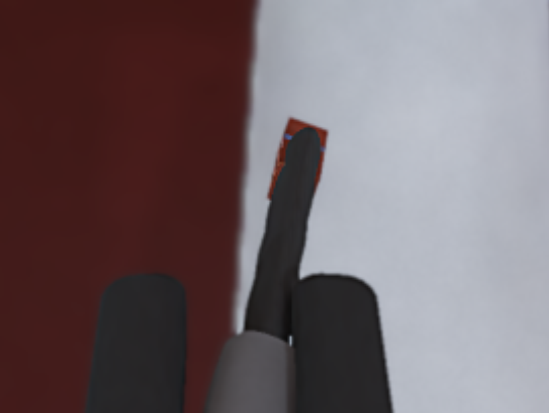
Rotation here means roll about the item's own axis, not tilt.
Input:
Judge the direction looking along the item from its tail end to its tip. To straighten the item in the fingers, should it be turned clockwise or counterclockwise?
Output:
counterclockwise

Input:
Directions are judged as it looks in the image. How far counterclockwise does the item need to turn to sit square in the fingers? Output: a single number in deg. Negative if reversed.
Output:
16.1
